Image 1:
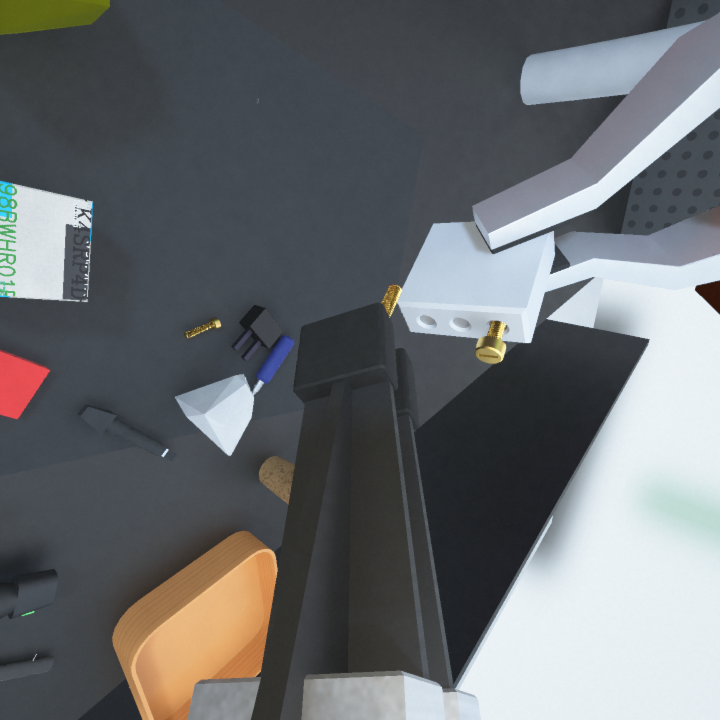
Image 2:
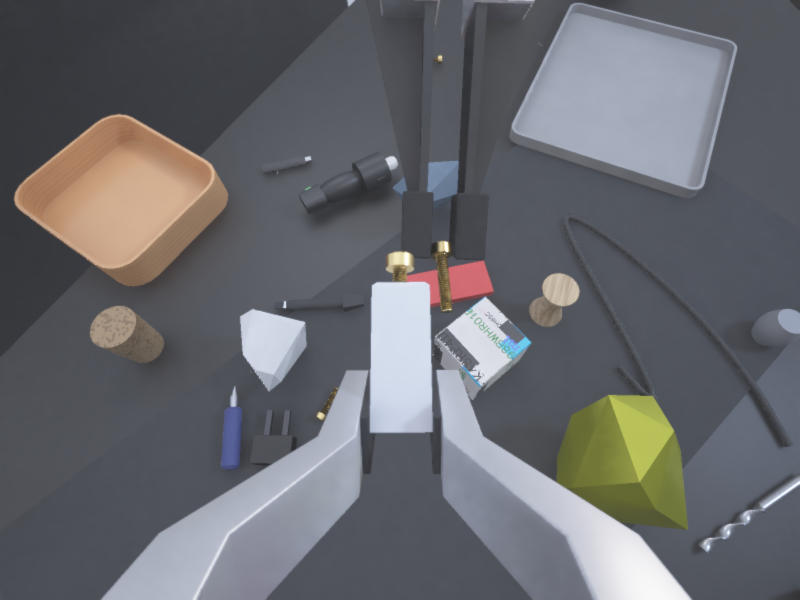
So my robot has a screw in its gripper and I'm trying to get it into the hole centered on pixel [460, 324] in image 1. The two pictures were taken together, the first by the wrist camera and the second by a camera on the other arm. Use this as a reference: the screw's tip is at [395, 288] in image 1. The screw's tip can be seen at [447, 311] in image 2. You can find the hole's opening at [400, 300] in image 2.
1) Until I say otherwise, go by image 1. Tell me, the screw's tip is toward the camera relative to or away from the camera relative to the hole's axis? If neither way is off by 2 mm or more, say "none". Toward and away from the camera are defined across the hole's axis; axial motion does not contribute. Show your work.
Image 1: tip at [395, 288], hole at [460, 324]
Image 2: tip at [447, 311], hole at [400, 300]
Let g be the gap along the axis, d the offset away from image 1's camera, and s the offset to the right in image 1
s ≈ -21.0 mm
In image 1 it looks -3.8 mm out along the axis: 0.81 g + 0.58 d + 0.06 s = -3.8
In image 2 it looks 14.9 mm across the axis (right is positive): -0.86 d - 0.52 s = 14.9
Solving: g = 0.2 mm, d = -4.6 mm
=> Toward
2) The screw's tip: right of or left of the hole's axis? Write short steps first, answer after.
Tip at [395, 288], hole at [460, 324]
Gap along the axis ≈ 0.3 mm
Pushed straight in, it lands at [396, 287]
Its miss has a component of 73.6 px left
Scale that way ≈ 3.5 px/mm
Offset = 73.6 / 3.5 = 21.0 mm
=> Left
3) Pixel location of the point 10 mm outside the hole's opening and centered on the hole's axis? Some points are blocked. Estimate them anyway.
[449, 352]
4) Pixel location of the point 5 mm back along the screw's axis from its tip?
[389, 302]
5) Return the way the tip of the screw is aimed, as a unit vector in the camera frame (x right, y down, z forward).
[0.39, -0.84, 0.38]
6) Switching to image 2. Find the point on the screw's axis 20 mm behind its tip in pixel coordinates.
[441, 254]
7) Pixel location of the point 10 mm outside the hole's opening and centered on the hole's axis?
[400, 267]
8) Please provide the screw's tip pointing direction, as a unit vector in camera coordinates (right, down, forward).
[0.07, 0.96, -0.29]
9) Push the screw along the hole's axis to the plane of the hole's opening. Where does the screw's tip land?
[447, 312]
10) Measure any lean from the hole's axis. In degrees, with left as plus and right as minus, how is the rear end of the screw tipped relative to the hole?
+4°
